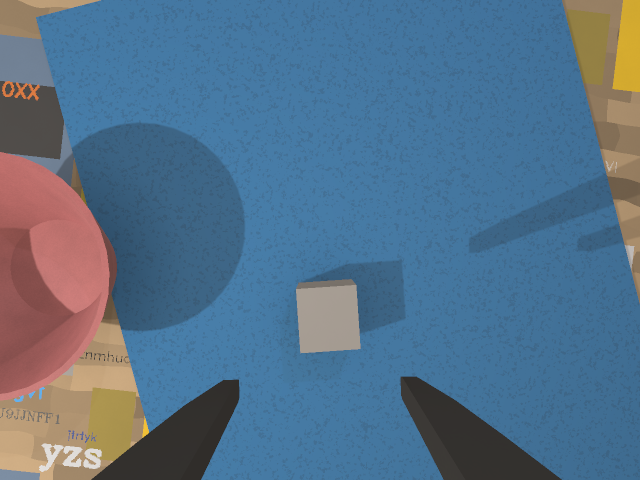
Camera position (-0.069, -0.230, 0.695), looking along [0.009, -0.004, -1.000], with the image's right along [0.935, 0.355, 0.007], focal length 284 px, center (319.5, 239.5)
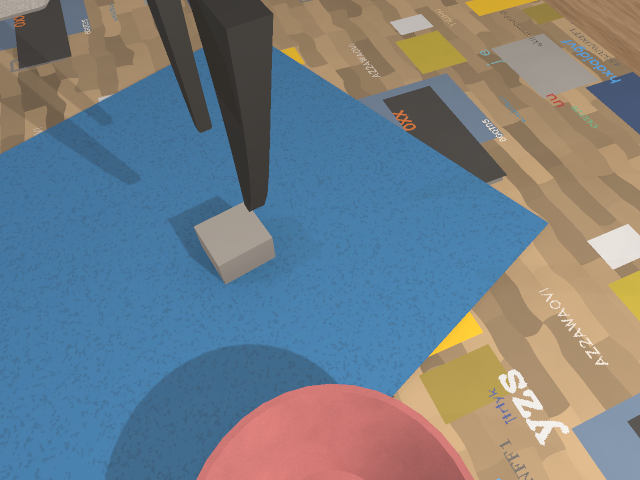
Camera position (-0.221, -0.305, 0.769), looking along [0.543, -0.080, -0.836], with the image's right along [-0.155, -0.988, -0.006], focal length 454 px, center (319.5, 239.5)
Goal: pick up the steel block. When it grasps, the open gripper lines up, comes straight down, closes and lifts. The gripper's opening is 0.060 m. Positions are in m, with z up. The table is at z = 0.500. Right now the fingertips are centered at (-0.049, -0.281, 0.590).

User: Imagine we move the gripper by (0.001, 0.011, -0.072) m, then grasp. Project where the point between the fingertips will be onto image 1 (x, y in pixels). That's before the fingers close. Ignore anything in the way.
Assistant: (327, 311)

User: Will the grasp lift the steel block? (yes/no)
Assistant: yes
